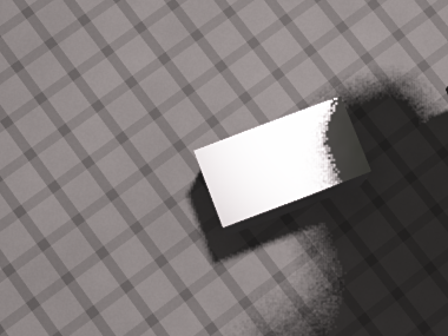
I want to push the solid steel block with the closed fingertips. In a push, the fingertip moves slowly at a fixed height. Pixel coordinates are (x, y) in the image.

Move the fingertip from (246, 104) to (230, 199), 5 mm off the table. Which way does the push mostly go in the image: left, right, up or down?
down

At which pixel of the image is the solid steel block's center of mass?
(281, 168)

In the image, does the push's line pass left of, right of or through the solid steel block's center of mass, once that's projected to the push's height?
Left of it

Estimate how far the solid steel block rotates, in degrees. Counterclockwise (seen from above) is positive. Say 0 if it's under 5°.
40
